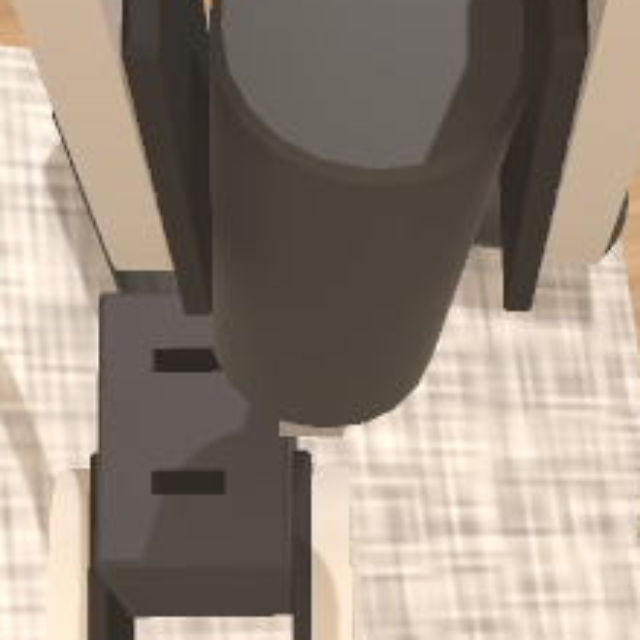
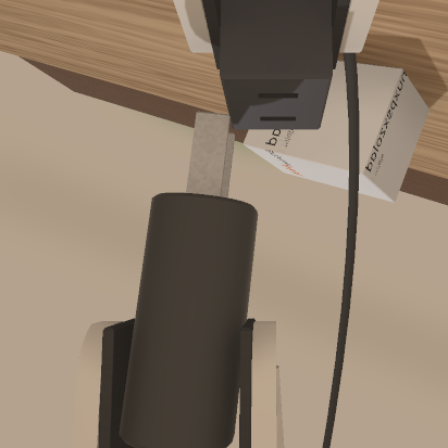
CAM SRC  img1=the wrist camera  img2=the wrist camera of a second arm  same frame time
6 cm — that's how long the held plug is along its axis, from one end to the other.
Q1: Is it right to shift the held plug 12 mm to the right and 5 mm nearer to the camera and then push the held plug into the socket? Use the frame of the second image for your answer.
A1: No. Swing the held plug's back end 6° to the right, pivoting on its leading end. Then make that move, and guide it straight in.
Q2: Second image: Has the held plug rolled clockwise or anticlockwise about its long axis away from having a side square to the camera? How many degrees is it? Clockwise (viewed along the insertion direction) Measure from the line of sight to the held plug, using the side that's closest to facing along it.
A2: 8° anticlockwise
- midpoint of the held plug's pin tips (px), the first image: (310, 369)
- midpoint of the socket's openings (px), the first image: (188, 420)
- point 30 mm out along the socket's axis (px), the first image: (146, 298)
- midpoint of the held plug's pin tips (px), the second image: (217, 123)
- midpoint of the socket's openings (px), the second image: (278, 107)
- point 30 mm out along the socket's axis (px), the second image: (278, 263)
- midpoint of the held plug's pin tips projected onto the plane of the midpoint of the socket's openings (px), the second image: (217, 115)
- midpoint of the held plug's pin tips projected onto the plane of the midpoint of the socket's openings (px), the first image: (310, 375)
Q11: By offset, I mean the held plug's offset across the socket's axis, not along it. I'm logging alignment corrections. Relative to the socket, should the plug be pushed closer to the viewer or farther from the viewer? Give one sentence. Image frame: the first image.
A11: It should be pushed closer to the viewer.
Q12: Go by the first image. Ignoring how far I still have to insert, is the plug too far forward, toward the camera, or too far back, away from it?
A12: It's too far back.
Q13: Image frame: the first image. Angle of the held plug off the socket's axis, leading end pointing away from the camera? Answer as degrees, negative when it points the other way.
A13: 0
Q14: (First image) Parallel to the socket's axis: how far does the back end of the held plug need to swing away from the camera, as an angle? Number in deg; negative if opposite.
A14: 0
